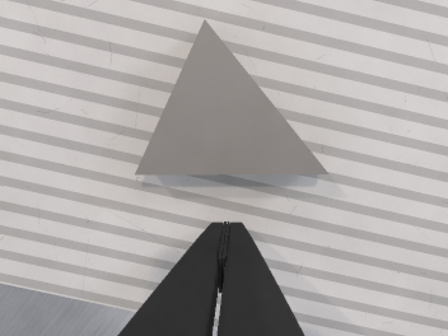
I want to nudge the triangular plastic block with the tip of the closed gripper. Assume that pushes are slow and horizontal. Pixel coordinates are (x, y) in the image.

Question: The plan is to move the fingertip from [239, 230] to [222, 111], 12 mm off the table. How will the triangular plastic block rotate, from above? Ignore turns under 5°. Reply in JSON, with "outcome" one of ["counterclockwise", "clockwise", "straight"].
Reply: {"outcome": "straight"}
